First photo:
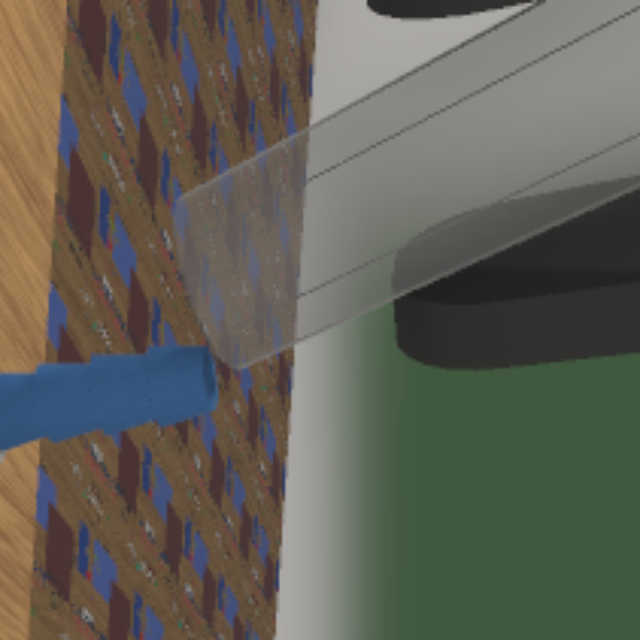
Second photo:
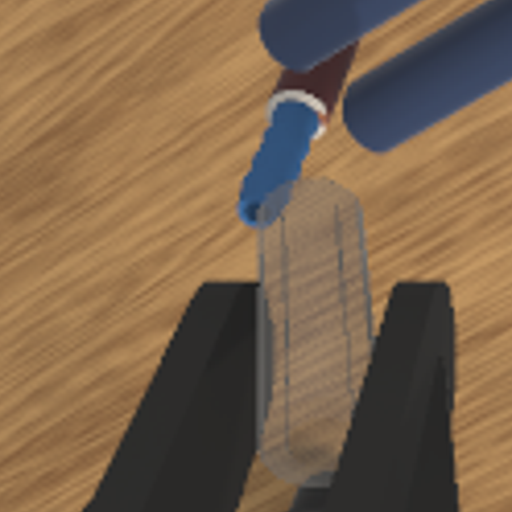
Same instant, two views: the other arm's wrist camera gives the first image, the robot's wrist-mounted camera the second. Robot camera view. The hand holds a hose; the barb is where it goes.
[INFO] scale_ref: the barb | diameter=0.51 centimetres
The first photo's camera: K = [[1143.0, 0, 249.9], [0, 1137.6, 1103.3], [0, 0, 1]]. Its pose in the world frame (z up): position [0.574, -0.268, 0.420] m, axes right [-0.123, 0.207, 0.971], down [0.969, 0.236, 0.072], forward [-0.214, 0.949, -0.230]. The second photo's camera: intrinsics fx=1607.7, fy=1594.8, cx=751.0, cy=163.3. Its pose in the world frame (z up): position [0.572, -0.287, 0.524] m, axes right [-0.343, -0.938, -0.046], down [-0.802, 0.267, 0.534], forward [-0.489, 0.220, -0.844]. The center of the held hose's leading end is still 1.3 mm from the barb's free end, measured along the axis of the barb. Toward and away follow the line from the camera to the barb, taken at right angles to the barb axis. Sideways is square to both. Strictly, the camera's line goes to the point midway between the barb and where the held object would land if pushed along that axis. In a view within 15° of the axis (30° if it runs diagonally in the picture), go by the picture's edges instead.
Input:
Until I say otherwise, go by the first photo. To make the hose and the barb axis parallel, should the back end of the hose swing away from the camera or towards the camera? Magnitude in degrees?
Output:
Away, 6°

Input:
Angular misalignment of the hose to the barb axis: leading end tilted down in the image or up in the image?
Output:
Down

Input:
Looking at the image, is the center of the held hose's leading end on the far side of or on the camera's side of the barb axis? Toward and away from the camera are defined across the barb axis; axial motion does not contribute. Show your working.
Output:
The first photo: leading end at x=209, y=287, barb at x=210, y=378
The second photo: leading end at x=310, y=217, barb at x=257, y=212
Let g be the gap along the axis, d the offset away from the first photo's camera, and s the offset downward in the first photo
s ≈ -5.2 mm
In the first photo it looks 0.7 mm out along the axis: 0.97 g + 0.23 d + 0.01 s = 0.7
In the second photo it looks -1.3 mm out along the axis: 0.65 g + 0.76 d + 0.08 s = -1.3
Solving: g = 1.3 mm, d = -2.3 mm
Answer: Camera's side
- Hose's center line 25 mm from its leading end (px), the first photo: x=595, y=94
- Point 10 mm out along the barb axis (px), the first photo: x=350, y=356
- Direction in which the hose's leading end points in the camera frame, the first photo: [-0.89, 0.12, 0.44]
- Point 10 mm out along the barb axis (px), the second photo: x=230, y=276
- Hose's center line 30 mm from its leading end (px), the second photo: x=320, y=421
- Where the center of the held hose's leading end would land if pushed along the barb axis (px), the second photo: x=313, y=209
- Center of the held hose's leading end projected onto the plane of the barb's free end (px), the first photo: x=190, y=290
